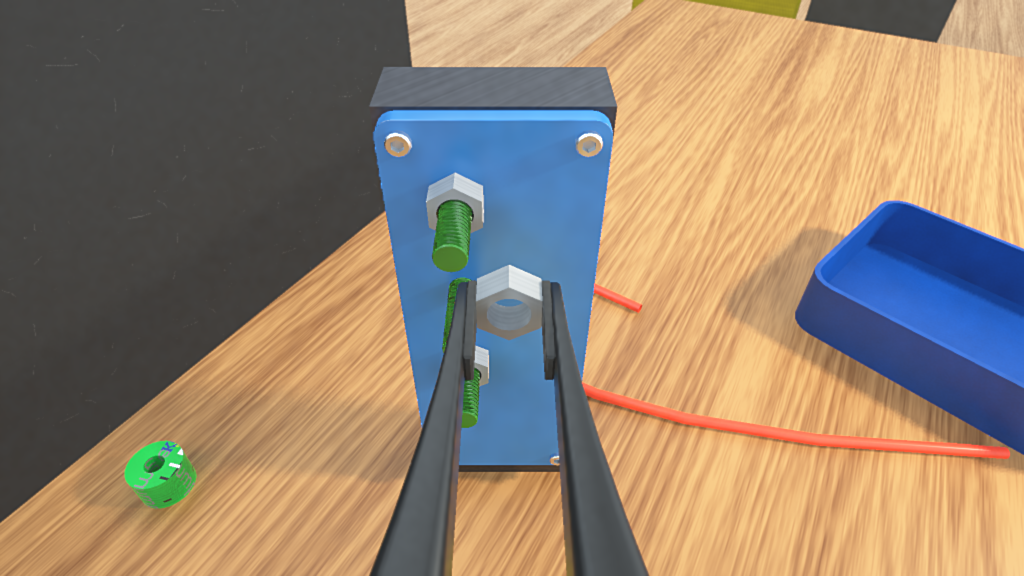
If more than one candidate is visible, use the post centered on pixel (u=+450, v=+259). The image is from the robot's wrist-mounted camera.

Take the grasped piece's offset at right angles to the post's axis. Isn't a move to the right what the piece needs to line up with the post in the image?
No
